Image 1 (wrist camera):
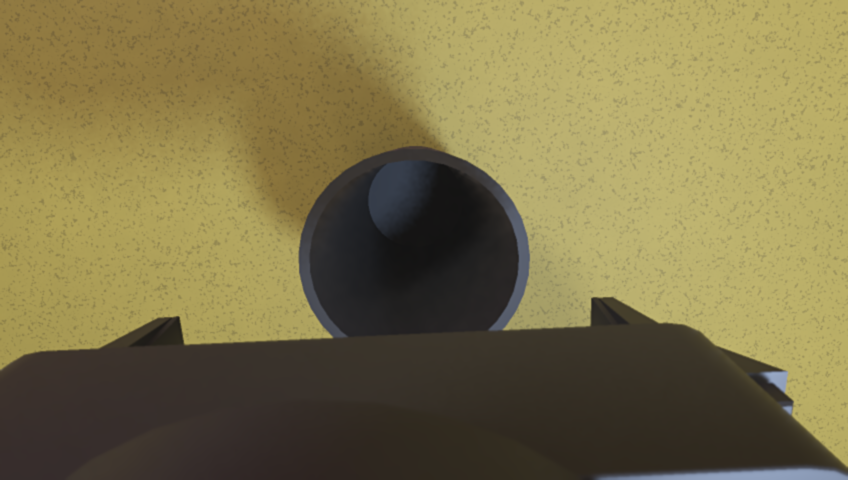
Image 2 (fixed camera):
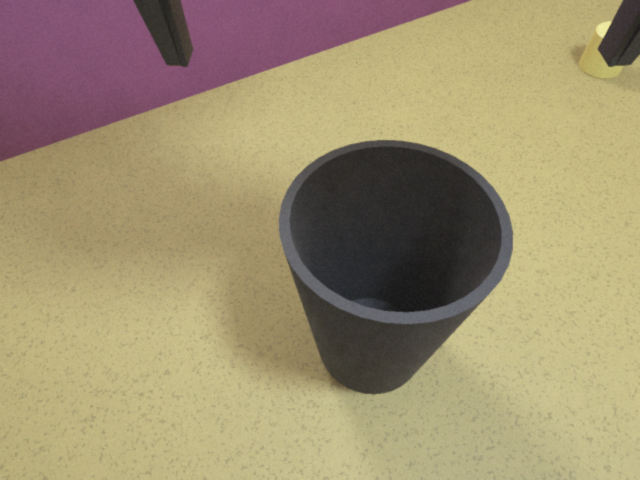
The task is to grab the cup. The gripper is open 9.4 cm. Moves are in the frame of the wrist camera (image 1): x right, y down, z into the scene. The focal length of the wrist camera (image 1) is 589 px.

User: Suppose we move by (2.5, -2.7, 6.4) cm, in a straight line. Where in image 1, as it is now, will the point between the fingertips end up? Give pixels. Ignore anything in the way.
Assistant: (472, 213)

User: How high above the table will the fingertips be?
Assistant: 8.2 cm

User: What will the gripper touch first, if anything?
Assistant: The cup

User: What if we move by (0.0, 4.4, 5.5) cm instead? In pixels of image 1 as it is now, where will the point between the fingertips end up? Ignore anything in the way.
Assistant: (397, 432)

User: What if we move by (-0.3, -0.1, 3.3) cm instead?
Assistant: (383, 300)
